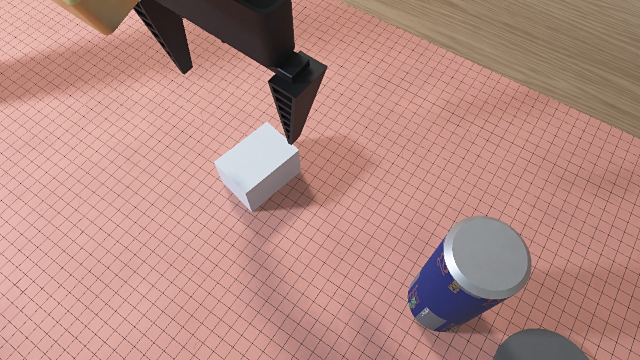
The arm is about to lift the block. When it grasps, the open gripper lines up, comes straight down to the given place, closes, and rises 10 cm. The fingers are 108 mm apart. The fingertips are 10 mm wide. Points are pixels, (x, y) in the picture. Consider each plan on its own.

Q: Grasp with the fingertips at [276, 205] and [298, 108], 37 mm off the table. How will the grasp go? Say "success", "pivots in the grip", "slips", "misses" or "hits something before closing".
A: slips

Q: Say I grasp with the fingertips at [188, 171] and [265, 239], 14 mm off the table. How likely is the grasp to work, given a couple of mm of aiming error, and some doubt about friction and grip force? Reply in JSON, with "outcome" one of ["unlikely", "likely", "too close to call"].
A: {"outcome": "unlikely"}

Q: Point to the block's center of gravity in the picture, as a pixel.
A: [259, 166]

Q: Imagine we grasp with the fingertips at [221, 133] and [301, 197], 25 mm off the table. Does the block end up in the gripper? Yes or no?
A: Yes

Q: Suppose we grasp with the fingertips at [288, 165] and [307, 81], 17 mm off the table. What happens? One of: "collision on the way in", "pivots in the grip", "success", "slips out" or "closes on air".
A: collision on the way in

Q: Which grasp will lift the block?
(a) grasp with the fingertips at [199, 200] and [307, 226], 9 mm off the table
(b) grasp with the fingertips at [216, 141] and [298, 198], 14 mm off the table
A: (b)

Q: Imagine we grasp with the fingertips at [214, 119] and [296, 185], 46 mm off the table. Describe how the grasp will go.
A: The fingers miss it, and close on air.

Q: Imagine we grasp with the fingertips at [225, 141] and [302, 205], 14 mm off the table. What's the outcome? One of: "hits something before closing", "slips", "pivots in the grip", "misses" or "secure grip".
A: secure grip

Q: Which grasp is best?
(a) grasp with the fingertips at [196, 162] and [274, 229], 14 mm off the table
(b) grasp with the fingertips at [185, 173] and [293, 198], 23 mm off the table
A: (a)

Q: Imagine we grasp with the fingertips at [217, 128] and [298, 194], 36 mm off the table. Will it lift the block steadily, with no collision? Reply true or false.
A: true

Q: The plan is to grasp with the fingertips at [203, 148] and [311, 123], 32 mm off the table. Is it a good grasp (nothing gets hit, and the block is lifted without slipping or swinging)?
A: No.

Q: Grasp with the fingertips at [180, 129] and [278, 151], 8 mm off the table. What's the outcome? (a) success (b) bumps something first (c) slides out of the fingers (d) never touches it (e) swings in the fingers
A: b

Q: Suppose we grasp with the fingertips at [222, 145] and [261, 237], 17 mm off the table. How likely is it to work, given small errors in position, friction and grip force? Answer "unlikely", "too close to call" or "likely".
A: too close to call
